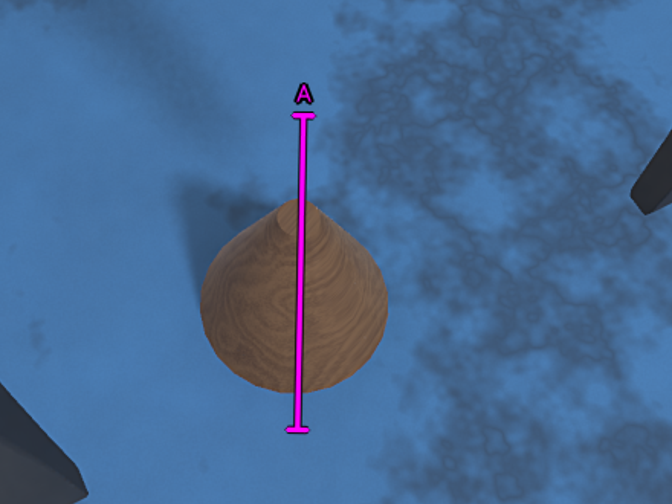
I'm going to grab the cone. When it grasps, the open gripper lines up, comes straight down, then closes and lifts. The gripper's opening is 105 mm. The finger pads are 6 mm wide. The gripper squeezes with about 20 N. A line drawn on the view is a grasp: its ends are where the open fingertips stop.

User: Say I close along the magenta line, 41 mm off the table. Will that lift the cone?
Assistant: Yes
